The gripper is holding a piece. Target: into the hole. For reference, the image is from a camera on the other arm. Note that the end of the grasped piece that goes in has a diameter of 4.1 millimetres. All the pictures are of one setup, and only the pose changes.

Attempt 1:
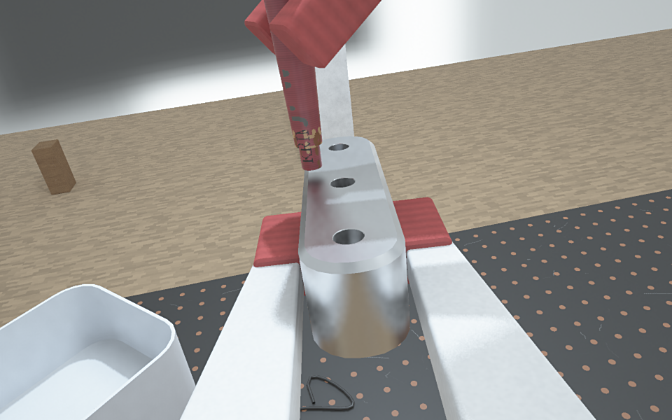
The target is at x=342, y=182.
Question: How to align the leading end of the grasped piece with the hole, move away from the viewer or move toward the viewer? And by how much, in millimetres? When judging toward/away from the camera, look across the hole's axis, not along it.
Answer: 6.0 mm toward

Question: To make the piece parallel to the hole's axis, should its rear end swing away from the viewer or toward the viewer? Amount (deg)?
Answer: 0.4° toward

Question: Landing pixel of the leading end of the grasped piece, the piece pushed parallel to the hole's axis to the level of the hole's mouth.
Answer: x=313, y=174

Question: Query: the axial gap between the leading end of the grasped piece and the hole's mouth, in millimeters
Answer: 1.6

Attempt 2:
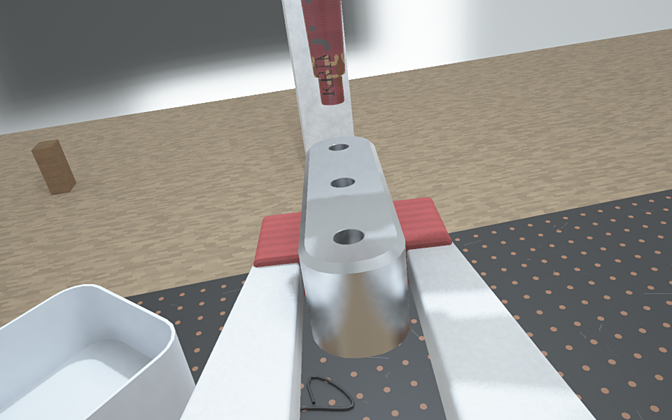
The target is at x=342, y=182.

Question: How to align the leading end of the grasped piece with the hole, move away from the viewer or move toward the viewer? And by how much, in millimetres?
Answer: 0.0 mm

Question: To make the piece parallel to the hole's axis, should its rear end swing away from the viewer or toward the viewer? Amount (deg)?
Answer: 0.0°

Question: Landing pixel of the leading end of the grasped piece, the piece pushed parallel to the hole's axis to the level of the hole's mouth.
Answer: x=342, y=182

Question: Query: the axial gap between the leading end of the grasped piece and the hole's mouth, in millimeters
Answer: 15.2

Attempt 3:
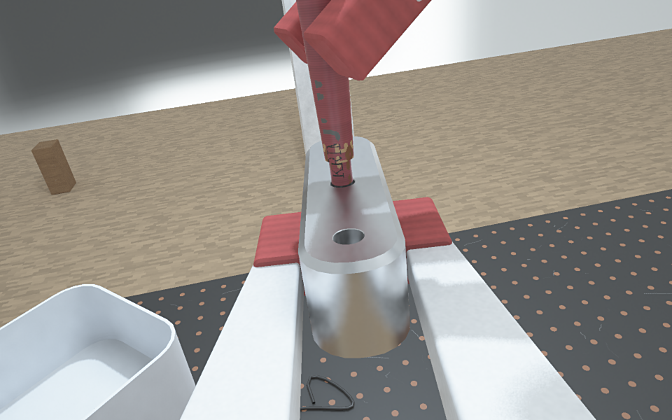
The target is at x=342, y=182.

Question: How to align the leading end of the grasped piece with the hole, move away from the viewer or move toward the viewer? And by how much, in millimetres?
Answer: 0.0 mm

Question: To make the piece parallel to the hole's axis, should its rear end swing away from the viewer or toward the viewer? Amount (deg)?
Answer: 0.1° toward

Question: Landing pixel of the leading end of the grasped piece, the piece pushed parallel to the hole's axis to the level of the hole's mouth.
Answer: x=342, y=182

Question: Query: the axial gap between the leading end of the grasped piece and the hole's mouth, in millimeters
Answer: 0.2

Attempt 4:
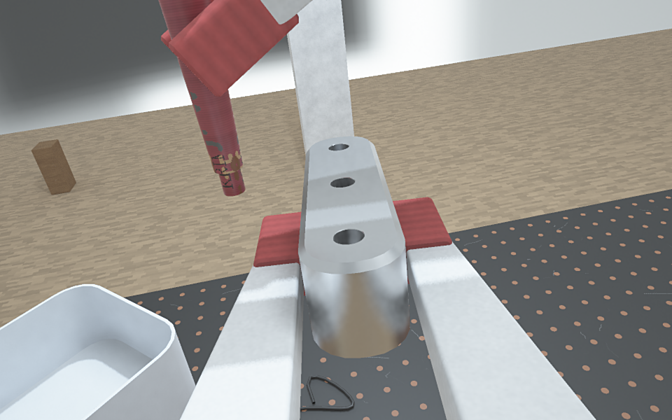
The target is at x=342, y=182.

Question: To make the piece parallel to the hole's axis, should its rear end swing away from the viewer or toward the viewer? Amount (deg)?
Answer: 0.4° away

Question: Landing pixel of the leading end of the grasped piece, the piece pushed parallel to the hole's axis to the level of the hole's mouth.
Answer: x=236, y=196

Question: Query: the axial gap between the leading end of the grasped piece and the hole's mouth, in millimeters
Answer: 1.0

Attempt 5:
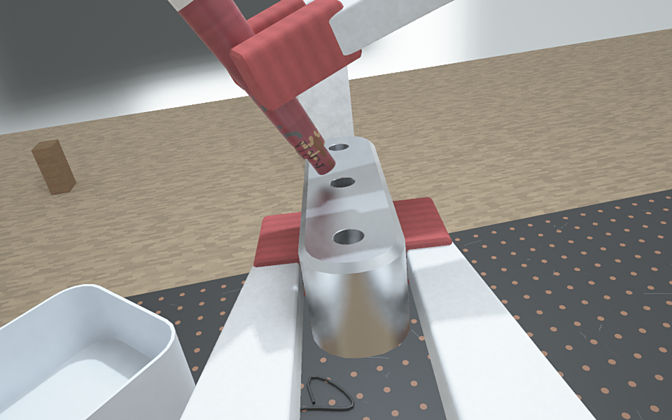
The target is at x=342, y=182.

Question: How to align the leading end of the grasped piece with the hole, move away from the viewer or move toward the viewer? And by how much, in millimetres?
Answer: 2.2 mm toward

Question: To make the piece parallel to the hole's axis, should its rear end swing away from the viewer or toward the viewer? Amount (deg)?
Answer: 8.3° away

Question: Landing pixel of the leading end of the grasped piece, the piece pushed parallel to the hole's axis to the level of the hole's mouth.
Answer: x=328, y=179

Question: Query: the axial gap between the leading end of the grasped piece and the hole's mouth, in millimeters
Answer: 2.4

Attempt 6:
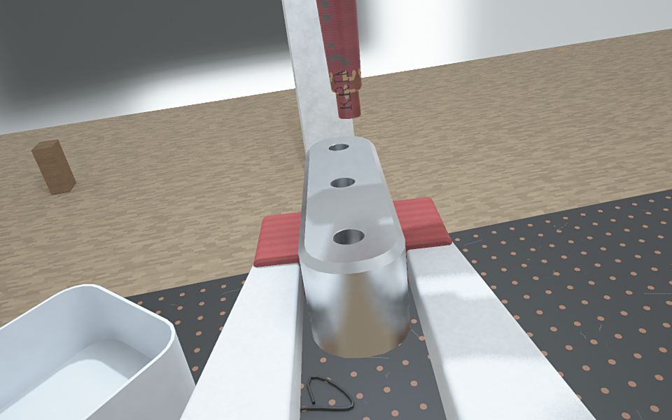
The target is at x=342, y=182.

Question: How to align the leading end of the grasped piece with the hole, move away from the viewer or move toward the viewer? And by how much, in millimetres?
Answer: 1.3 mm toward

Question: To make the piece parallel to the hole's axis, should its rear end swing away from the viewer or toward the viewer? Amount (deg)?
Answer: 1.7° toward

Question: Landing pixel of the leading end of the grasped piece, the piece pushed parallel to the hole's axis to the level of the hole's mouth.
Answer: x=356, y=178

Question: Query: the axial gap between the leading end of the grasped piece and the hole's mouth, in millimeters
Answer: 12.0

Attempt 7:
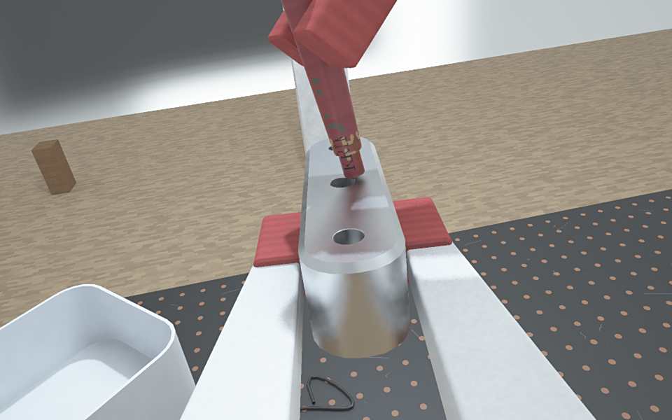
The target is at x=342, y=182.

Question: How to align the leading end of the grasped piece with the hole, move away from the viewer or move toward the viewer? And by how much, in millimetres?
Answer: 1.7 mm toward

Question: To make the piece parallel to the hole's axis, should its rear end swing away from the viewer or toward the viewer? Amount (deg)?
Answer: 2.3° toward

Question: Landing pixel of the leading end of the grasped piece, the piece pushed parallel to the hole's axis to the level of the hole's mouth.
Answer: x=355, y=177

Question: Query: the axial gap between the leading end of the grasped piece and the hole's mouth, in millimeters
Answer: 0.7
